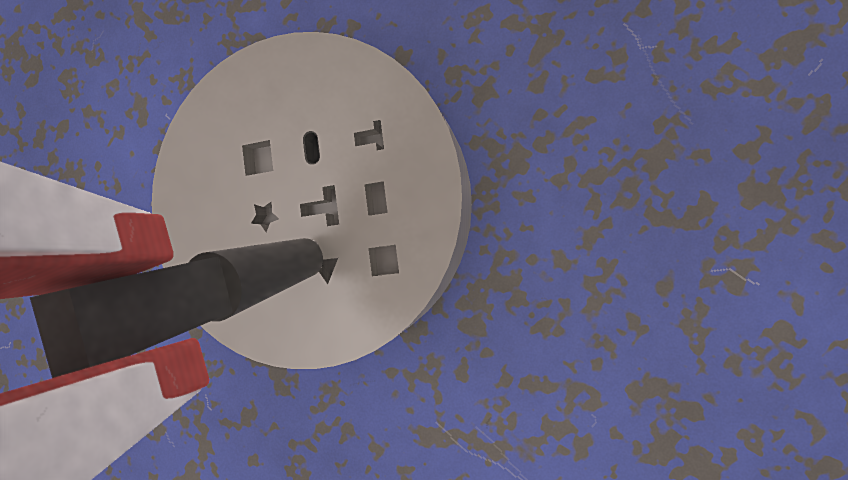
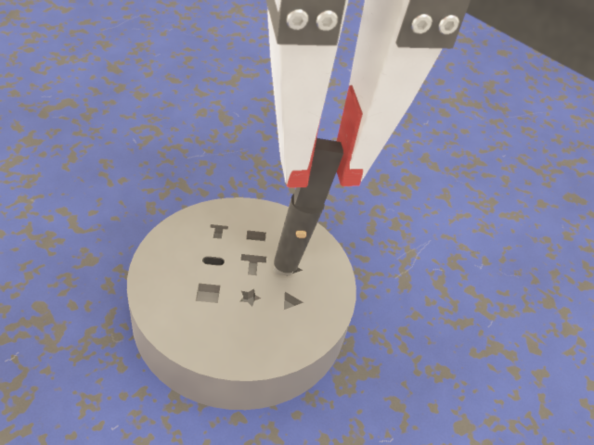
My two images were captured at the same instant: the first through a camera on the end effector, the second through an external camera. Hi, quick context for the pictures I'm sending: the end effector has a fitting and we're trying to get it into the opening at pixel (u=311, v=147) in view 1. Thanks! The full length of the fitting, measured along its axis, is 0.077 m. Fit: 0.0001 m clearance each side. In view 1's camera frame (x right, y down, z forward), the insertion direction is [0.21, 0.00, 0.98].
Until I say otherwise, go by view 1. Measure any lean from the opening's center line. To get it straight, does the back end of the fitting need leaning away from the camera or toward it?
Away from the camera
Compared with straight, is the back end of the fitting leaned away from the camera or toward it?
Toward the camera
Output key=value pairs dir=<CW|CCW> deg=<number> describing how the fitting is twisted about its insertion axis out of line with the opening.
dir=CCW deg=4
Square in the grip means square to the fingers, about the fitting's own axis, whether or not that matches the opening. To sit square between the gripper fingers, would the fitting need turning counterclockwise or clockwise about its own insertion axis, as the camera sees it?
Counterclockwise
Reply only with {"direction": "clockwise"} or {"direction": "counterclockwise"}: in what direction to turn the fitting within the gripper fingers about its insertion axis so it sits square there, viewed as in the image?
{"direction": "counterclockwise"}
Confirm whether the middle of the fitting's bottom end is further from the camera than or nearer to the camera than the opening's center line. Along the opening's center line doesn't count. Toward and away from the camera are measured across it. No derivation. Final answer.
Nearer
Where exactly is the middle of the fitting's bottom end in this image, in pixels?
(314, 254)
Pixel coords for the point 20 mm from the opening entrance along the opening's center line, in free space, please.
(276, 131)
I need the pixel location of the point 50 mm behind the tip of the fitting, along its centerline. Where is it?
(200, 290)
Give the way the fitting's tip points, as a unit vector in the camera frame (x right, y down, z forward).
[0.20, -0.10, 0.97]
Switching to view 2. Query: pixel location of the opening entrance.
(213, 260)
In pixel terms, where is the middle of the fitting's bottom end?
(282, 271)
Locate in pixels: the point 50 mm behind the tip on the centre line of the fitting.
(309, 196)
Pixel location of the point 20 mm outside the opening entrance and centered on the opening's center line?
(214, 232)
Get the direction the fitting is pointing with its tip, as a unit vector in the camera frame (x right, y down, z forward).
[-0.23, 0.66, 0.71]
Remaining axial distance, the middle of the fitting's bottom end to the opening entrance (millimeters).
1 mm
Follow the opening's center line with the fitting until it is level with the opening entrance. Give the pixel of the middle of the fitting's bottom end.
(282, 272)
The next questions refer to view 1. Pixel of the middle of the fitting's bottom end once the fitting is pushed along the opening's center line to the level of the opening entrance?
(315, 254)
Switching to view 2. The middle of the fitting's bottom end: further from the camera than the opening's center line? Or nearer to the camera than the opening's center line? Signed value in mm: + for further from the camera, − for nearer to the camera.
-3
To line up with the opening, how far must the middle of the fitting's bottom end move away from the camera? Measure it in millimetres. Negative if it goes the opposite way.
+3
